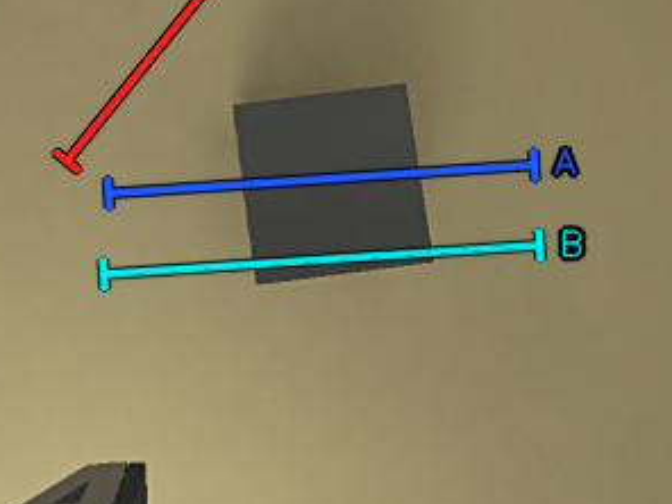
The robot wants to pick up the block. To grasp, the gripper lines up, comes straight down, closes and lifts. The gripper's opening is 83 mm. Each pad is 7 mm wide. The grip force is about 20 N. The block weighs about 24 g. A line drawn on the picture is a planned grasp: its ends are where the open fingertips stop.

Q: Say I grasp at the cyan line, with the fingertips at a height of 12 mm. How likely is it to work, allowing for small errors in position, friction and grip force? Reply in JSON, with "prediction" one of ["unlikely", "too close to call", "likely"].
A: {"prediction": "likely"}
